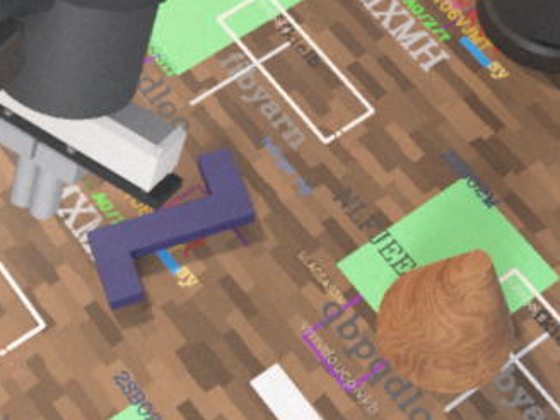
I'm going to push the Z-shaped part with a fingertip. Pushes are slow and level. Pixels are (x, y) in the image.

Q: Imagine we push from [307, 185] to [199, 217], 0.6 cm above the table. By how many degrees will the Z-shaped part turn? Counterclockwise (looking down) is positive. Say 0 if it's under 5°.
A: 0
